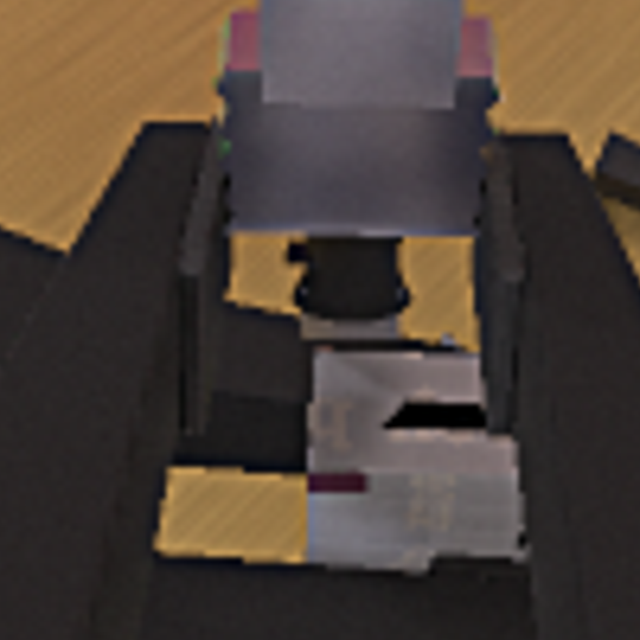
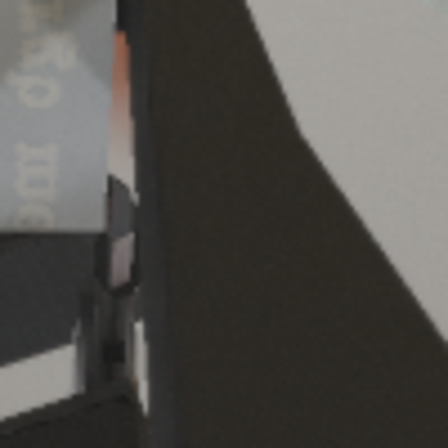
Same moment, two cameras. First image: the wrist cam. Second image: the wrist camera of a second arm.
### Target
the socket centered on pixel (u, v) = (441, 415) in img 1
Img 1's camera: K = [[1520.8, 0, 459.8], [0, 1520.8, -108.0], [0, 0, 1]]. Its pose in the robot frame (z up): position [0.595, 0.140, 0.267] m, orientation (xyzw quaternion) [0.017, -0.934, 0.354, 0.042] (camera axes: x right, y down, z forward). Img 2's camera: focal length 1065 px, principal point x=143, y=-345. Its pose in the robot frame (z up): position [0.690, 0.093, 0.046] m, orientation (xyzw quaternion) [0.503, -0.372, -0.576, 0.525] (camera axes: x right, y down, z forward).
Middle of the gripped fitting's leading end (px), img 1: x=350, y=329
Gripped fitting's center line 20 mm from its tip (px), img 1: x=354, y=207
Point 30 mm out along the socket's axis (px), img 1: x=466, y=217
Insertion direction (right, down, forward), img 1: [-0.08, 0.76, 0.65]
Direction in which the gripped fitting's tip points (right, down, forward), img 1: [-0.07, 0.73, 0.68]
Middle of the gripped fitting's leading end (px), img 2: x=123, y=210
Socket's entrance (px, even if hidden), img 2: x=43, y=152
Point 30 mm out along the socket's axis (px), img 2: x=35, y=371
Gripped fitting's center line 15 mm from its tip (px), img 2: x=111, y=329
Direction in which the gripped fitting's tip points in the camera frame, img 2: [0.09, -0.98, -0.20]
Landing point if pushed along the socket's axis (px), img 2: x=123, y=208
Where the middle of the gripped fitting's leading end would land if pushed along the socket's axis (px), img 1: x=350, y=330
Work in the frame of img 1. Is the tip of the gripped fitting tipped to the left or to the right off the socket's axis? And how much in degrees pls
0°
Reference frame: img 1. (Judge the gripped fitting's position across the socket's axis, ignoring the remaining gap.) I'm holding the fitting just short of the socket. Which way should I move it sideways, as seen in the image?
Right.
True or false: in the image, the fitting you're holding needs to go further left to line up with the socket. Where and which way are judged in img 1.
False
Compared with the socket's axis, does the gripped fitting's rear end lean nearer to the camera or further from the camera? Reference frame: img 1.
Nearer
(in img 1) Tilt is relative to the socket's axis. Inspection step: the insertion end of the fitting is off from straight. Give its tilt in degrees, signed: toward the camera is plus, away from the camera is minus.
-2°
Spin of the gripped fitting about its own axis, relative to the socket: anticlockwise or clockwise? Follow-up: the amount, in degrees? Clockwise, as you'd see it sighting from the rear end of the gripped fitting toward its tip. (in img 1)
1° anticlockwise
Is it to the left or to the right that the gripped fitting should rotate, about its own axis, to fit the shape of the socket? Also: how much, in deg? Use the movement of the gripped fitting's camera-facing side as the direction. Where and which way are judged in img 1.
1° left
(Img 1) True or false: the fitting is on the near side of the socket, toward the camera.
False
